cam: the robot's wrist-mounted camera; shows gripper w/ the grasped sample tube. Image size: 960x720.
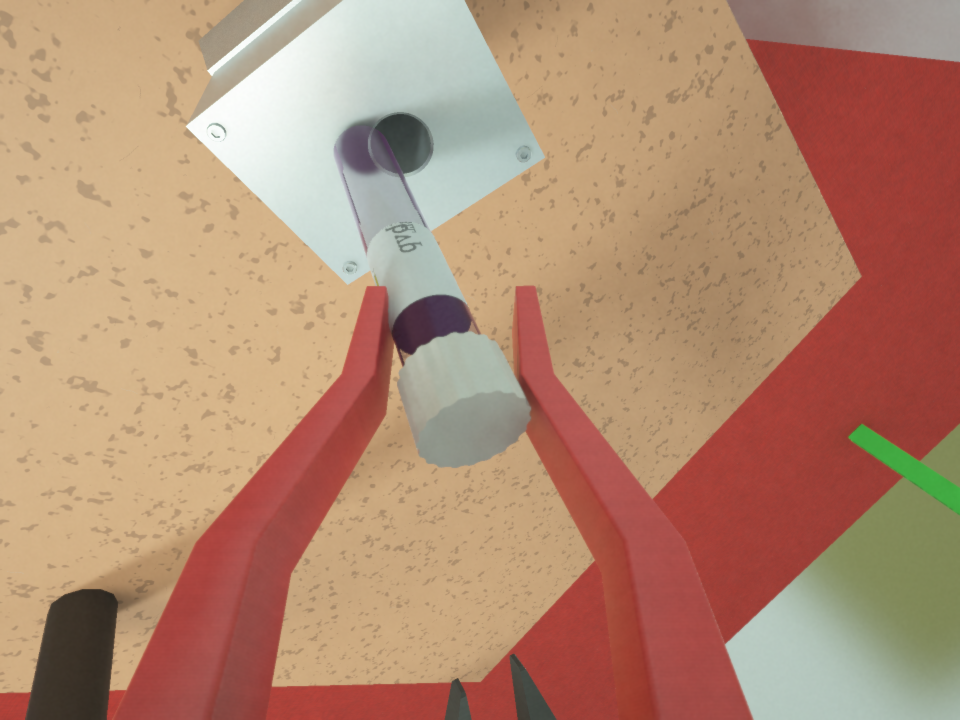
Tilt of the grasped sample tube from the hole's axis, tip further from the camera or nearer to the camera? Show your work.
If it were straight, the grasped sample tube would be seen about 22° from end-on
It's seen about 26° from end-on
Its tail end leans 26 - 22 = 4° further from the camera, so its tip points nearer to the camera
Answer: nearer

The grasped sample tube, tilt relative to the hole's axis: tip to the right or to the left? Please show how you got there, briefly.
Tip at [361, 152]
50 mm back along its center line: [399, 245]
If it were straight, that would be at [369, 239]
The difference has a component of 28.9 px to the right
At about 4.24 px/mm, that's 28.9 / 4.24 = 6.8 mm
Its tail end leans asin(6.8 / 50) = 8° that way, so its tip points to the left
Answer: left
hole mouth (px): [401, 146]
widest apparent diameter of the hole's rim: 61 px
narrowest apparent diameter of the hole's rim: 59 px
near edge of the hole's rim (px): [397, 115]
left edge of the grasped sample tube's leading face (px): [336, 156]
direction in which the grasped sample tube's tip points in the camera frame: [-0.32, -0.70, 0.64]
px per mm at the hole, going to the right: 3.3
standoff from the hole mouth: 1.3 mm
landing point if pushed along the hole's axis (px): [361, 150]
